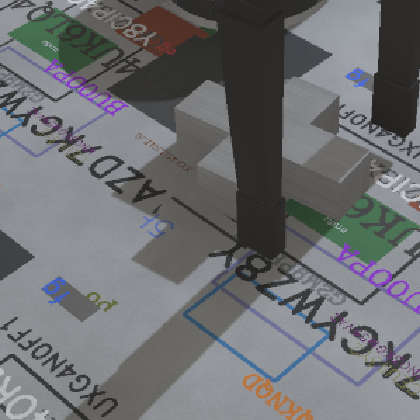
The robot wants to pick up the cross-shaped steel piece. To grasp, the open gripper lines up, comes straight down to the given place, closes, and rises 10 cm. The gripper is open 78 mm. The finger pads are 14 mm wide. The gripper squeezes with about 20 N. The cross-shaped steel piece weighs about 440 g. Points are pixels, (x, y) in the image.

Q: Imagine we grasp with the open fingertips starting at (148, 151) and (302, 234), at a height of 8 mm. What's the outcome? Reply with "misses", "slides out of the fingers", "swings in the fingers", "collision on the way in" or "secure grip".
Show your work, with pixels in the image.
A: Way in: clear.
The fingers overlap it by 12 mm from their tips.
Width at the pads: 22 mm
Once gripped, the pads press on it head-on.
Weight: about 440 g
Center of mass: (270, 147), 30 mm horizontally from the middle of where it's gripped
The pads can hold that.
Answer: secure grip
